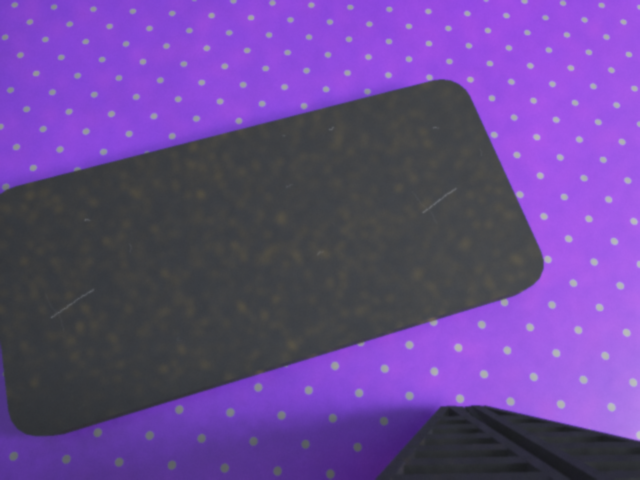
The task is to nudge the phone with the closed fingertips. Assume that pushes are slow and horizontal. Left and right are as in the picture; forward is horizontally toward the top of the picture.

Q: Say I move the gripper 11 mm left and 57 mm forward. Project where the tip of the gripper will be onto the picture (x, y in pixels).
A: (412, 233)

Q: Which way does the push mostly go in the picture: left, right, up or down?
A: up

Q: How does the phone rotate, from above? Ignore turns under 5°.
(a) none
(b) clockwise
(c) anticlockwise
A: c
